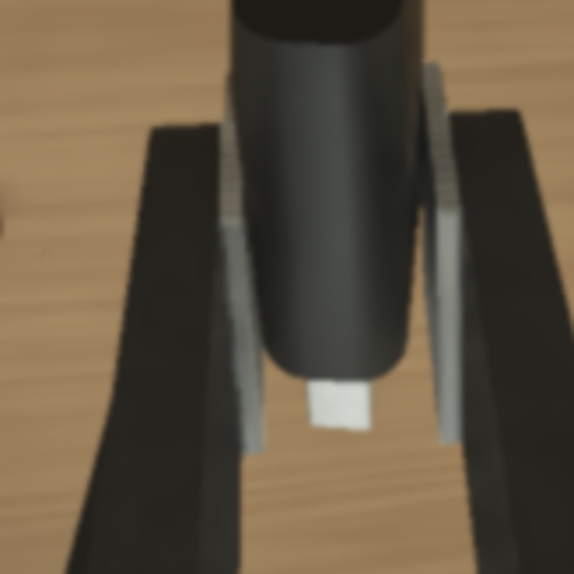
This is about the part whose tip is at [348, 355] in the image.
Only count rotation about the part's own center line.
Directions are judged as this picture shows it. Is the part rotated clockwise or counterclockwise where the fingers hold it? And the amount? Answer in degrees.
8 degrees clockwise
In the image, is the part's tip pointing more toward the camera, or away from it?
away
